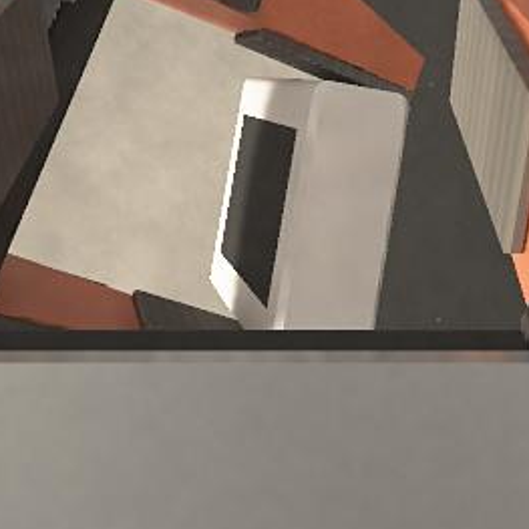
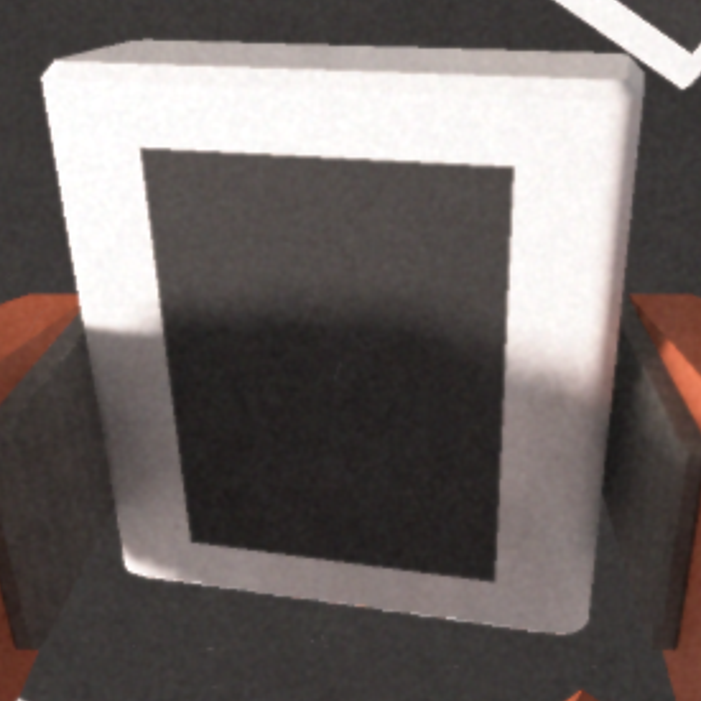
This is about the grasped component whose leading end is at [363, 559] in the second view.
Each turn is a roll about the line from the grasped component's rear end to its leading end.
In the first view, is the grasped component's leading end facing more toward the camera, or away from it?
toward
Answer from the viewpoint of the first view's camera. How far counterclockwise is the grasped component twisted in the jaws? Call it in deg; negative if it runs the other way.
12
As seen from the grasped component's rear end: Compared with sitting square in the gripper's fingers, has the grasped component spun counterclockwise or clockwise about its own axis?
clockwise
